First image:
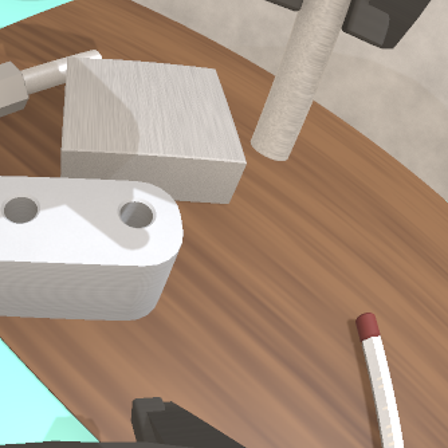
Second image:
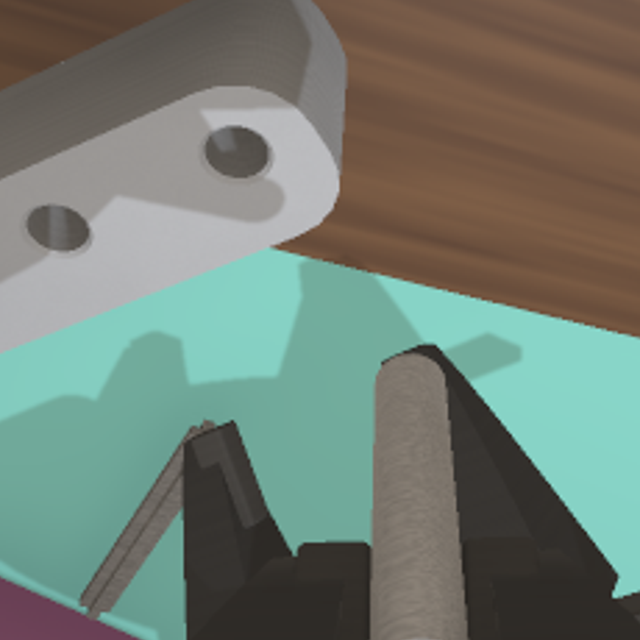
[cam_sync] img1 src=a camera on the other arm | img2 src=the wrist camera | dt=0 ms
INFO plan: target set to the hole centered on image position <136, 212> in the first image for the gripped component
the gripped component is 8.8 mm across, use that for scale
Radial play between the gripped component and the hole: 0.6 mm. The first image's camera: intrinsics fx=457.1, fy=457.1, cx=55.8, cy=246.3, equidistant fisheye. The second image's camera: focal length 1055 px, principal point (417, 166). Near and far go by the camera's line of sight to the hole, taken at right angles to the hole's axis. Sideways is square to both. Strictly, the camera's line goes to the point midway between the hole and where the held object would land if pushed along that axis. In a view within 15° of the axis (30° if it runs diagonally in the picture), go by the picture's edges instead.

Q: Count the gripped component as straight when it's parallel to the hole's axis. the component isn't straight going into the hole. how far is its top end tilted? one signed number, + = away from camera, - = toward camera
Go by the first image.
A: +15°
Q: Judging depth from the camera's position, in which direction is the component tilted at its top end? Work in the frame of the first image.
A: Away from the camera's position
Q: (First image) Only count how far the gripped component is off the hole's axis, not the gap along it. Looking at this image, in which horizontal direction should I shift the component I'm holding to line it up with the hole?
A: To the left.
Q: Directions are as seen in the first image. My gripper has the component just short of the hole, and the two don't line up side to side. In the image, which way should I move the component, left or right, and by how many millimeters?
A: Left, 26 mm
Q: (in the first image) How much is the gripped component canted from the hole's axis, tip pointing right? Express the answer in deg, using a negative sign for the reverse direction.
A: -1
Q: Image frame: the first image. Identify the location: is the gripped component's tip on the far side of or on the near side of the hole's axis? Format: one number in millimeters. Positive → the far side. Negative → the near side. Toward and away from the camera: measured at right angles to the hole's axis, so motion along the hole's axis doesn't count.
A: -6
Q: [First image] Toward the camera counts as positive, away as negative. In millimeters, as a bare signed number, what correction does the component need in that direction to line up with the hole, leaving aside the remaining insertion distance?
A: -6
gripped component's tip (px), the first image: (269, 149)
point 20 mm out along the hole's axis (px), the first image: (147, 164)
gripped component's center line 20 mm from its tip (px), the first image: (303, 64)
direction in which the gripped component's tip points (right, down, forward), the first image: [-0.13, 0.73, 0.67]
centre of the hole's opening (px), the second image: (236, 155)
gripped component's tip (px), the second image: (410, 384)
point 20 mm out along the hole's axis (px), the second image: (219, 240)
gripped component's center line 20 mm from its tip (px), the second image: (413, 489)
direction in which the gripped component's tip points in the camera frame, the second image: [-0.03, -0.37, 0.93]
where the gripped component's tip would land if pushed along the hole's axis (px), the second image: (406, 176)
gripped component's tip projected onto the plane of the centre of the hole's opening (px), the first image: (215, 259)
